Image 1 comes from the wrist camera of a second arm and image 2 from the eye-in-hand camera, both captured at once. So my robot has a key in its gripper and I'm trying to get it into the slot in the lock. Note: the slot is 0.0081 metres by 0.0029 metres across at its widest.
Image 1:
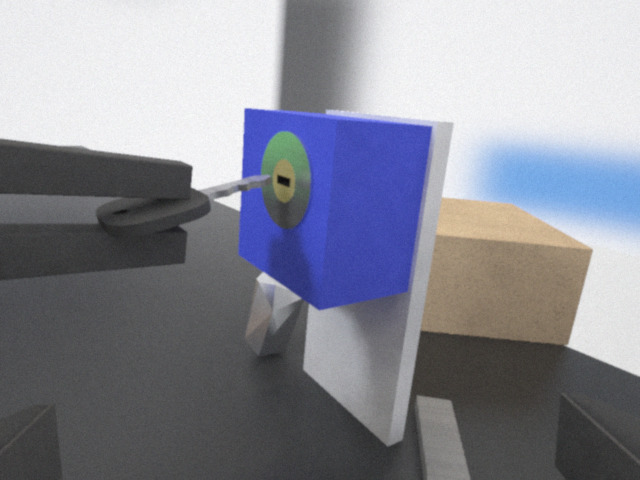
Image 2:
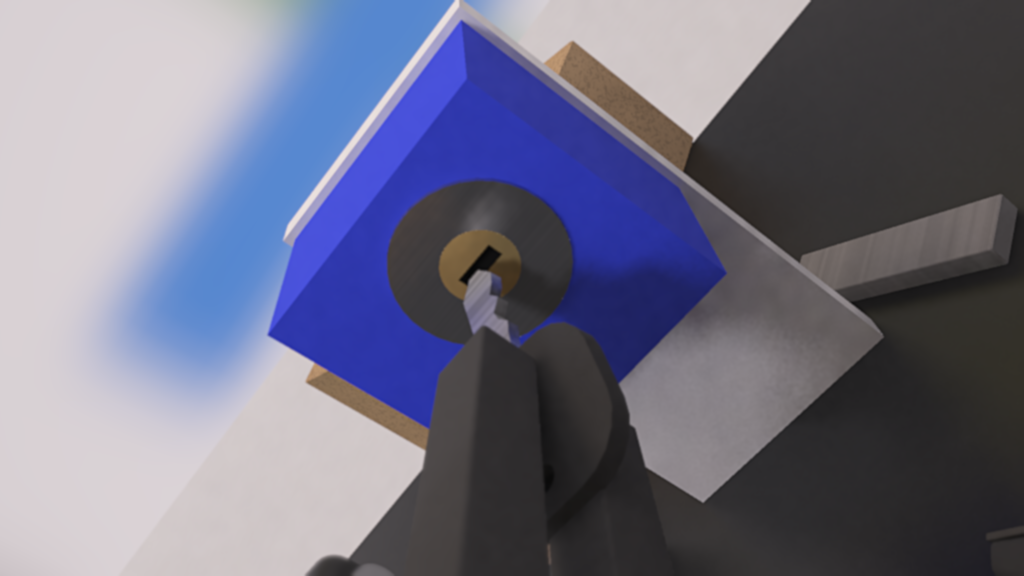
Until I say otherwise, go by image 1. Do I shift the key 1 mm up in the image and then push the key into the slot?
Not yet. That move goes the wrong way. Tilt the key's tail end 12° up in the image and 3° closer to the camera, pivoting on its tip. Shift the key 1 mm down in the image. Then push it straight in.
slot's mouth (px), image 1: (283, 180)
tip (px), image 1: (269, 178)
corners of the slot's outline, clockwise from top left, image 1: (277, 174), (290, 178), (290, 187), (276, 183)
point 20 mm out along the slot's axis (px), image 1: (223, 182)
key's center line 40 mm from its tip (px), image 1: (135, 214)
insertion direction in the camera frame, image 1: [0.82, -0.09, 0.57]
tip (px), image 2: (478, 278)
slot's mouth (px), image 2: (480, 267)
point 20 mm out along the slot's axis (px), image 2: (485, 331)
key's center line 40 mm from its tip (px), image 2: (545, 464)
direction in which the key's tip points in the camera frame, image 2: [-0.24, -0.59, 0.77]
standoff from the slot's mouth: 5 mm
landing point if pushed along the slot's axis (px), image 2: (477, 262)
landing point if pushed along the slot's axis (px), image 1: (284, 178)
